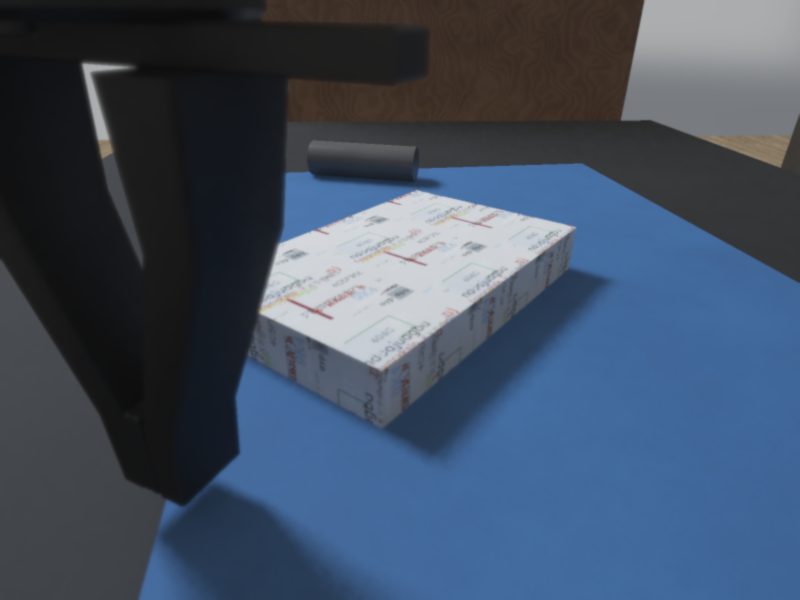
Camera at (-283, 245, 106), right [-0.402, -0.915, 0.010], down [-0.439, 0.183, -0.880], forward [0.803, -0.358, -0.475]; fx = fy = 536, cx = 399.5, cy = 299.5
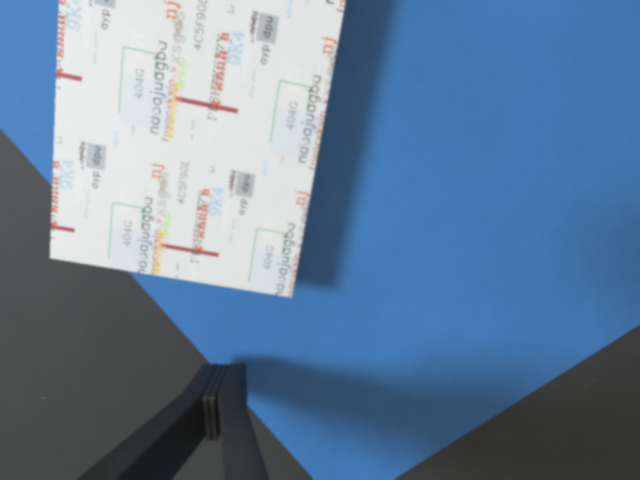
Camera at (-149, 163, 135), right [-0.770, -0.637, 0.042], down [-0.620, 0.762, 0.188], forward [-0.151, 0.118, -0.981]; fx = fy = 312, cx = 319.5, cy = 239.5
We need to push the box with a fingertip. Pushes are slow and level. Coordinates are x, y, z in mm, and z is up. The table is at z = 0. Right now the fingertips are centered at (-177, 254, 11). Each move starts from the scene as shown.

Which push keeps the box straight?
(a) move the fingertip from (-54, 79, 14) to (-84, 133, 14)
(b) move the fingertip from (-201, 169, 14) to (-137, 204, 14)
(a)

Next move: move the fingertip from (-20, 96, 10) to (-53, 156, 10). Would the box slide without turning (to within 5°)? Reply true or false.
false

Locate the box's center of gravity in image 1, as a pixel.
(404, 273)

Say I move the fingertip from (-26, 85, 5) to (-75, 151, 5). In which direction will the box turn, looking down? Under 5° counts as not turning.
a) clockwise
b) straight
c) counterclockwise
c

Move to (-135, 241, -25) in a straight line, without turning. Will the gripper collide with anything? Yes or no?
Yes

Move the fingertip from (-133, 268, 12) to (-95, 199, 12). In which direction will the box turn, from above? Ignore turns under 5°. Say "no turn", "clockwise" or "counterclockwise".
clockwise

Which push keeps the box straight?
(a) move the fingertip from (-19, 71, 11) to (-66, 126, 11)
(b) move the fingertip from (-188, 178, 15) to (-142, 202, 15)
(a)

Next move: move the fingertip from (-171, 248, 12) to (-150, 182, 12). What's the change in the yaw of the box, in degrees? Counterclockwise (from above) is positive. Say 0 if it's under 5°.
15

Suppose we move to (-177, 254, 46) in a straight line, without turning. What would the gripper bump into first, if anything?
Nothing

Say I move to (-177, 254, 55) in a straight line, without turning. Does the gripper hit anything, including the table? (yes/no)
no

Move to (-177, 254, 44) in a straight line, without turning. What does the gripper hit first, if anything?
Nothing
